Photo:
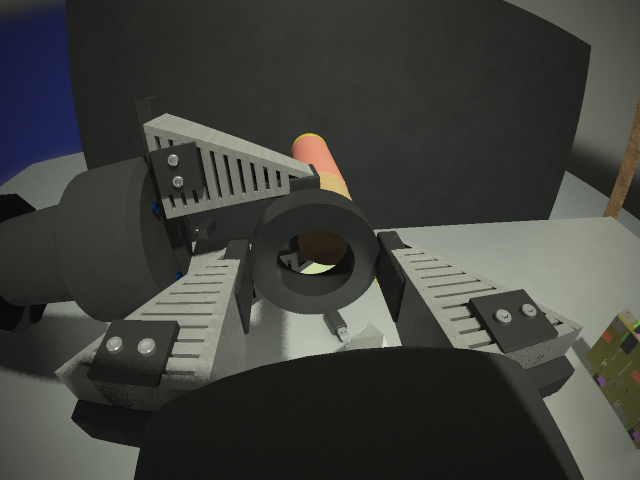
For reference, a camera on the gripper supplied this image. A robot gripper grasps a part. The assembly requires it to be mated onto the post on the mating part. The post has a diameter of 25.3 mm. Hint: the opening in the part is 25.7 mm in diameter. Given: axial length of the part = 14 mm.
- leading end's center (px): (312, 244)
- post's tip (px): (331, 237)
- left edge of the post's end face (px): (298, 244)
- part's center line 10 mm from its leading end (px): (314, 259)
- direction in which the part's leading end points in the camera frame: [-0.10, -0.48, 0.87]
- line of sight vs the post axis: 32°
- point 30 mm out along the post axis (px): (345, 290)
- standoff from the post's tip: 0.0026 m
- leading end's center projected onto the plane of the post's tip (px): (311, 241)

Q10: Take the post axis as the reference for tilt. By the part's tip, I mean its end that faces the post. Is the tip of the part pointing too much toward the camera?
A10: No

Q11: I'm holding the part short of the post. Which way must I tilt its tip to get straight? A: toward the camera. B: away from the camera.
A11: A

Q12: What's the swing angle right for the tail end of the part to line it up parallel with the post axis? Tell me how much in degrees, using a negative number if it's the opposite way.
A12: -1
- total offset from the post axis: 0.0075 m
